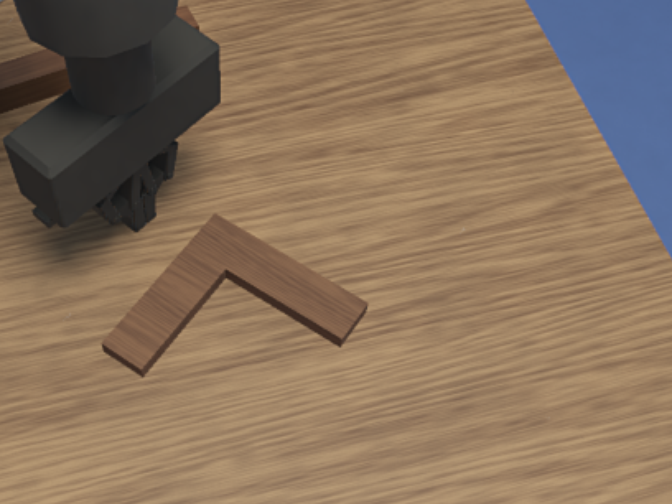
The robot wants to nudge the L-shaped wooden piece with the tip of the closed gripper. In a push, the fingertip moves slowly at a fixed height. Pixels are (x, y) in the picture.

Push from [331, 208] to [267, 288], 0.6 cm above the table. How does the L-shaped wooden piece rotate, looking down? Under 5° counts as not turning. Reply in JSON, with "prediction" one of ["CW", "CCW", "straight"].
{"prediction": "CW"}
